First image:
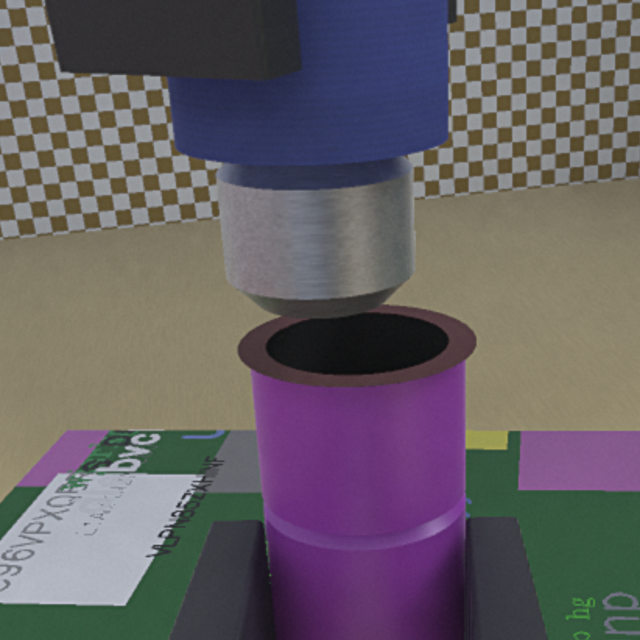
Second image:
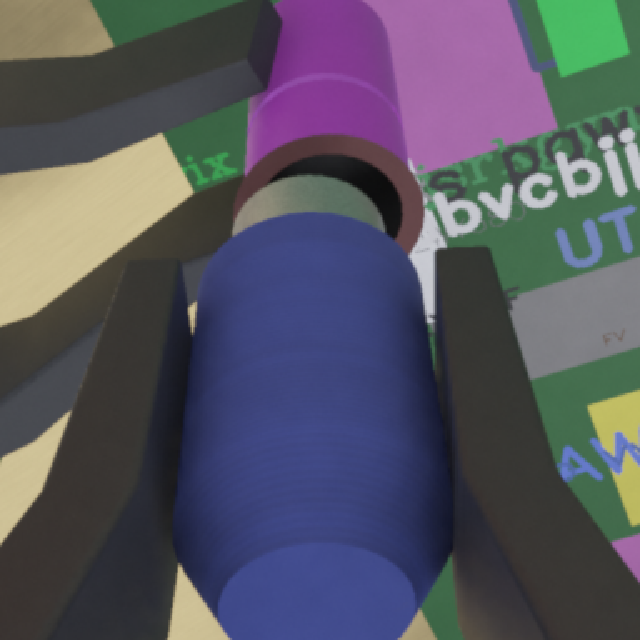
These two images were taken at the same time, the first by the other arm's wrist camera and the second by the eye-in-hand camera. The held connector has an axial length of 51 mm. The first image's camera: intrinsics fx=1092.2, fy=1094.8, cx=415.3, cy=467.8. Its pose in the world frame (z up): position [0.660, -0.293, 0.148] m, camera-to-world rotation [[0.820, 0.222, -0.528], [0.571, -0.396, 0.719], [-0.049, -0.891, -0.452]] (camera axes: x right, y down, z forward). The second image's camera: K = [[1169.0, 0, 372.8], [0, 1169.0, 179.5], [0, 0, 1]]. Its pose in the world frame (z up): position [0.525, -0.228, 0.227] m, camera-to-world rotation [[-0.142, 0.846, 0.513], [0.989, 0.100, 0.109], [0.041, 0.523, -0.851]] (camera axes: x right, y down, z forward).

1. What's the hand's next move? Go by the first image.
Shift the held connector 3 mm right and 1 mm away from the camera. Then slide it straight in.
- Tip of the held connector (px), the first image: [322, 297]
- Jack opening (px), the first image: [357, 341]
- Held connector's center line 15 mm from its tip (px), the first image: [312, 126]
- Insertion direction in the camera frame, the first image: [0.02, 0.89, 0.45]
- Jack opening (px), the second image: [329, 216]
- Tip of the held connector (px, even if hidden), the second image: [308, 226]
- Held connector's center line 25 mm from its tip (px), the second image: [312, 378]
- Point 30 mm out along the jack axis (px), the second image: [338, 394]
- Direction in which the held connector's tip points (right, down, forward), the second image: [-0.06, -0.54, 0.84]
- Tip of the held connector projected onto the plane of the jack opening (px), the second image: [308, 202]
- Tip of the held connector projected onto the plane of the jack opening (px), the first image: [325, 347]
